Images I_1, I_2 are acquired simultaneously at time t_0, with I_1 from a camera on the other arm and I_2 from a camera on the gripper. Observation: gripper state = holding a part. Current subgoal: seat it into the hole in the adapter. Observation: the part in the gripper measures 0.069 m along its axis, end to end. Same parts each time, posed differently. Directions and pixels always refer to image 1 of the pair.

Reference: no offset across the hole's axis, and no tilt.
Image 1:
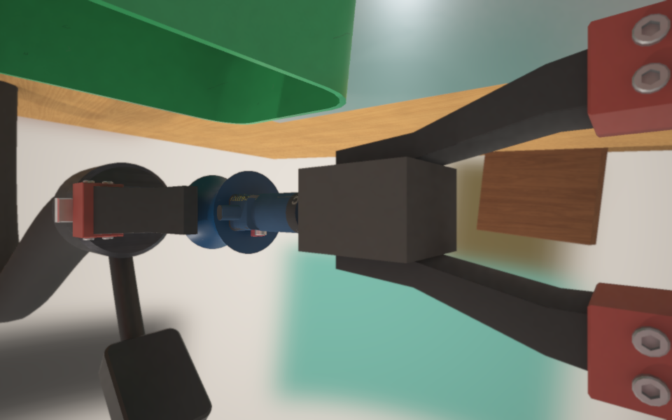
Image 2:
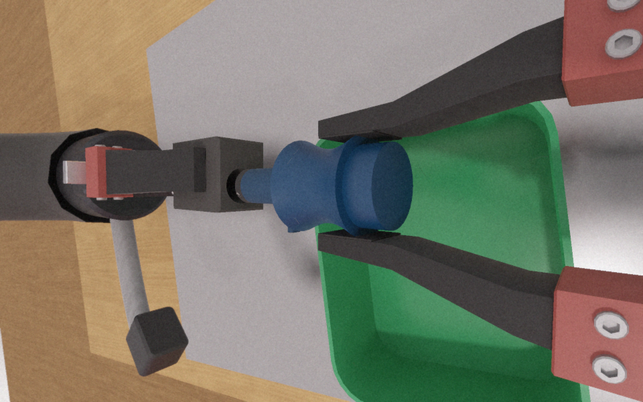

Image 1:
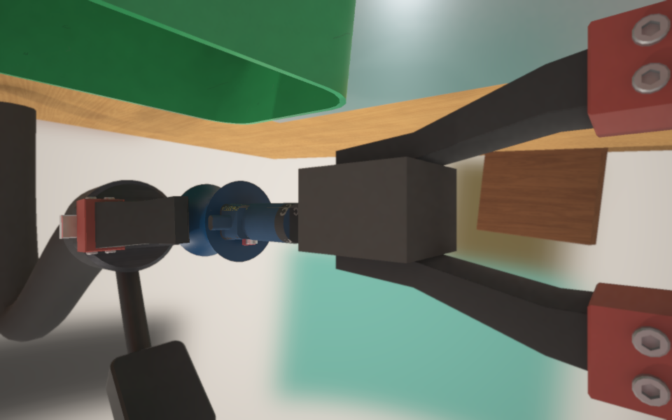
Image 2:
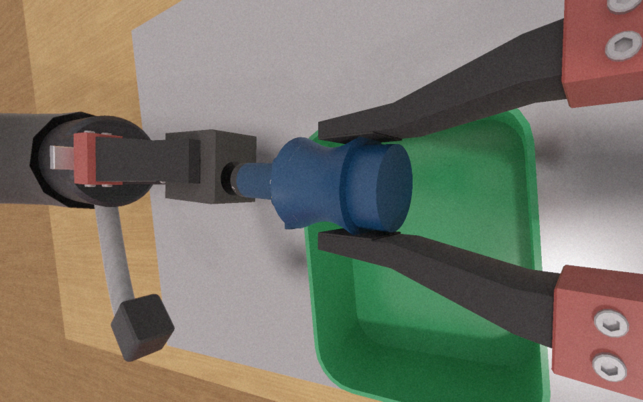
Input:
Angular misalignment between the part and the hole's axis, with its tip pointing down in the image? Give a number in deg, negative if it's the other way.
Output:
0

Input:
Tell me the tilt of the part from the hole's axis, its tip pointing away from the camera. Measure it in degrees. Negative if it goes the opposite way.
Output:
0

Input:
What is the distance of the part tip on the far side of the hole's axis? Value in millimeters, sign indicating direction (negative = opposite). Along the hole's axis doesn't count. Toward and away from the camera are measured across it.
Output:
0
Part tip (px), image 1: (298, 223)
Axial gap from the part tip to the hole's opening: 10 mm
